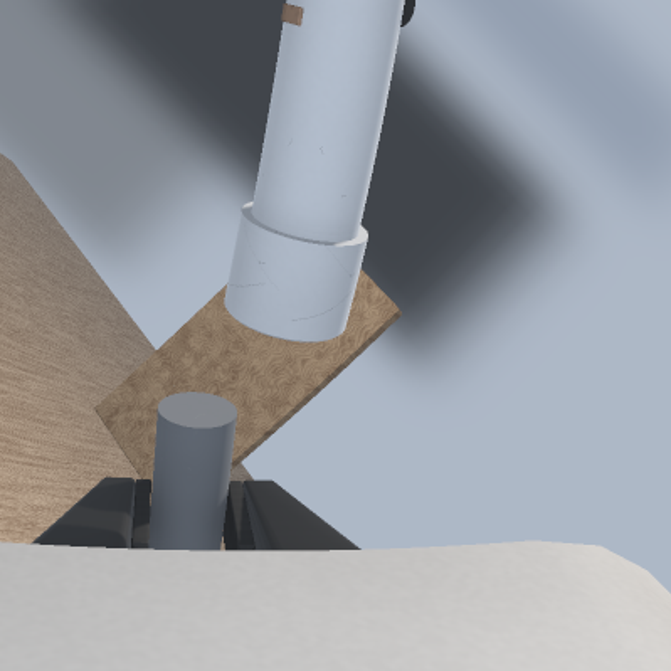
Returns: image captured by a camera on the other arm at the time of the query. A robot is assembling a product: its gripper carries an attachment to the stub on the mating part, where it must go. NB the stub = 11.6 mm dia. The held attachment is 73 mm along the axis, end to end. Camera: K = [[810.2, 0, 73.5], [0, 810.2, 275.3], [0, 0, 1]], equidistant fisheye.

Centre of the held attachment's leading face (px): (284, 313)
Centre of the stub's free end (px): (197, 409)
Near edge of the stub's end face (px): (193, 427)
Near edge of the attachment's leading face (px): (284, 340)
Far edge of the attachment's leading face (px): (284, 290)
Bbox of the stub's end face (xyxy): [157, 392, 237, 428]
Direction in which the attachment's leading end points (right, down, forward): [-0.10, 0.91, 0.39]
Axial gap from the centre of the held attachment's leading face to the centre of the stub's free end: 0.0165 m
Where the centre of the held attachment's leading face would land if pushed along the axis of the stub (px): (271, 423)
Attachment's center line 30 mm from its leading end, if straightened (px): (303, 86)
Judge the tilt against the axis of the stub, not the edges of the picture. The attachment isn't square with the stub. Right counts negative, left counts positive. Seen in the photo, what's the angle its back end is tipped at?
-6°
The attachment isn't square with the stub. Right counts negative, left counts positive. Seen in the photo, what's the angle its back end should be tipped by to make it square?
6°
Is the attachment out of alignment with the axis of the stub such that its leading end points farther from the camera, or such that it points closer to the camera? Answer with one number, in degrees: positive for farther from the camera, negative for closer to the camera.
4
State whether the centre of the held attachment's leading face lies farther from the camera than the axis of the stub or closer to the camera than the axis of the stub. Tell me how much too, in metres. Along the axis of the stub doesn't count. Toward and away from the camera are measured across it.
Closer, 0.0023 m
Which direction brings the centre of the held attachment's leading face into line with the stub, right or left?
Left
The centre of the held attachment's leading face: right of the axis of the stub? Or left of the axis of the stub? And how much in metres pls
Right, 0.0108 m
